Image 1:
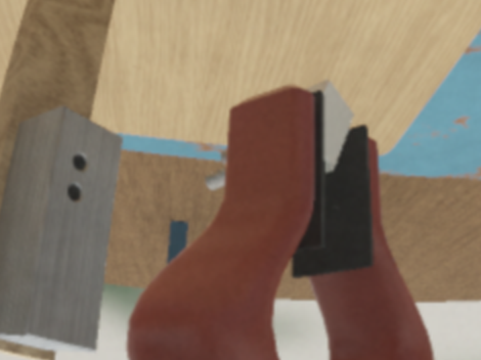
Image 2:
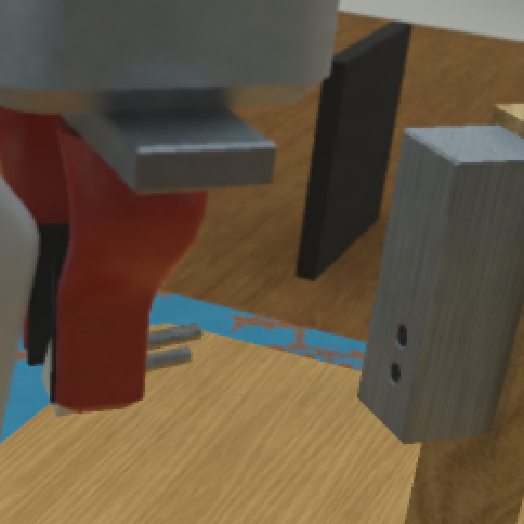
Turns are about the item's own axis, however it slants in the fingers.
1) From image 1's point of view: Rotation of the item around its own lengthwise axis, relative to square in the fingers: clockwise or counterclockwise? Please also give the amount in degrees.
clockwise, 32 degrees
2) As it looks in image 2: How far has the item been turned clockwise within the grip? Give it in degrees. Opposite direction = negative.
32
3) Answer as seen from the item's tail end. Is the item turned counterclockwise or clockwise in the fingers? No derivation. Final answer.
clockwise
